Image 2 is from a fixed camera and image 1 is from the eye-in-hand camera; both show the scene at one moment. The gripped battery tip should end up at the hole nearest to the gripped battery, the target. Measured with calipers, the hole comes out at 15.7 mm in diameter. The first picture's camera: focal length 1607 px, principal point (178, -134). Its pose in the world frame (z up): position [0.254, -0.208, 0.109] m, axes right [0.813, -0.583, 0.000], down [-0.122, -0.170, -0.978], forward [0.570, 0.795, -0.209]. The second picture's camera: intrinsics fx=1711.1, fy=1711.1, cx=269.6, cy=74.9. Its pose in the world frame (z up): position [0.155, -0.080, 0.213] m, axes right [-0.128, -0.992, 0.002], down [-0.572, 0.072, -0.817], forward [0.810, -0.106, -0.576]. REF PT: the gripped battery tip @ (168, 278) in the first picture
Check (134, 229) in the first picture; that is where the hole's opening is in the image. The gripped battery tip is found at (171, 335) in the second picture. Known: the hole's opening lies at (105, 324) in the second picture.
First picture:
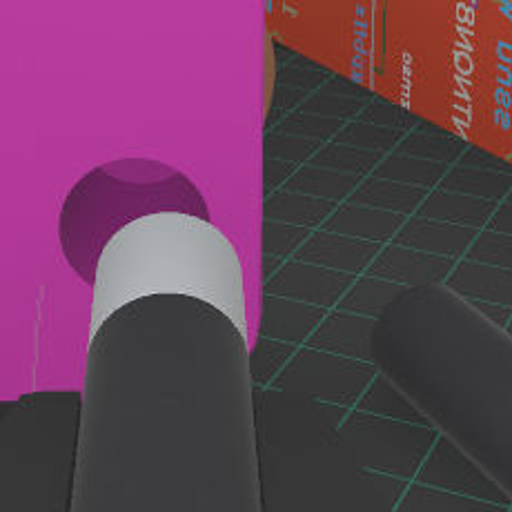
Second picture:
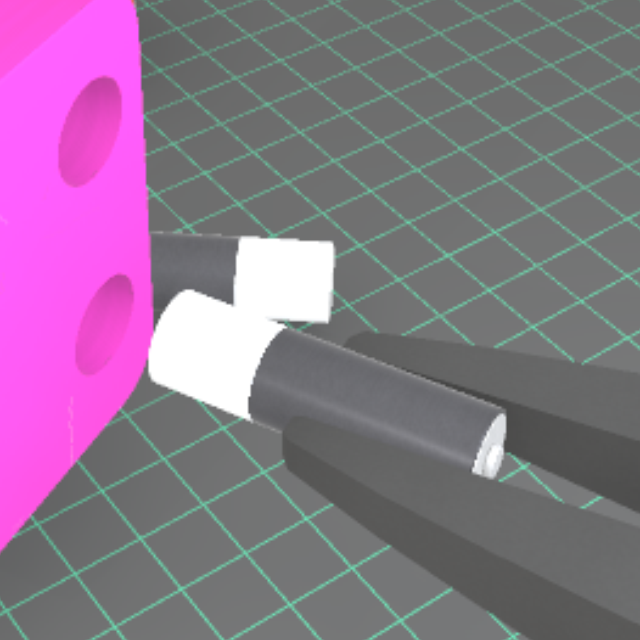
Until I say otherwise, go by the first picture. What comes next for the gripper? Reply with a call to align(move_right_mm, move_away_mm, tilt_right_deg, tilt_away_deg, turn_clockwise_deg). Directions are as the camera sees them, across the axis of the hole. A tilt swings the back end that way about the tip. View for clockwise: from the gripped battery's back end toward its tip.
align(-3.6, -0.8, 0, 0, 0)
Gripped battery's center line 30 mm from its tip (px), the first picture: (166, 453)
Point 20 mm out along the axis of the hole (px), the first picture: (128, 323)
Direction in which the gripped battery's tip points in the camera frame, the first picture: [0.00, -0.21, 0.98]
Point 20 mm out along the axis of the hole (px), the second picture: (223, 371)
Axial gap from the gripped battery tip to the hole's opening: 9.2 mm
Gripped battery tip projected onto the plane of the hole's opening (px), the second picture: (118, 314)
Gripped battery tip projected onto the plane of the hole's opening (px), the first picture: (169, 237)
